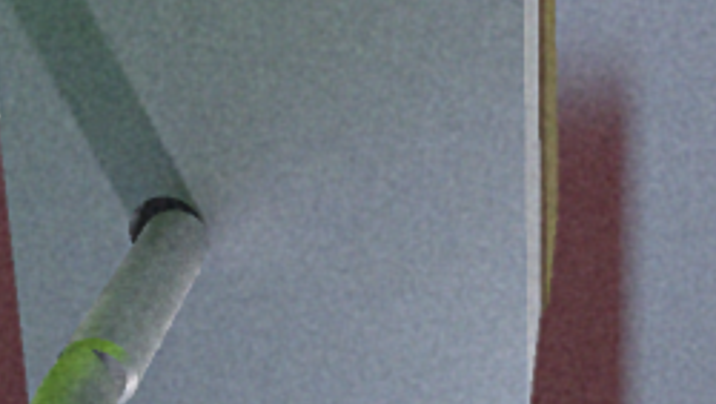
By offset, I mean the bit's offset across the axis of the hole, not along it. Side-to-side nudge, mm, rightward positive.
-1.6 mm

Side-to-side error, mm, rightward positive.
1.6 mm

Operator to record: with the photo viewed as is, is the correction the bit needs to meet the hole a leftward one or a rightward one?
Leftward

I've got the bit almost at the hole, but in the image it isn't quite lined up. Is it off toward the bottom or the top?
bottom

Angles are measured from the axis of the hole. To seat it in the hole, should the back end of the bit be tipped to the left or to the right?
left

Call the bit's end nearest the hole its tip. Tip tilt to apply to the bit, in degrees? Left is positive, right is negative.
-3°

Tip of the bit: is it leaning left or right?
Left.
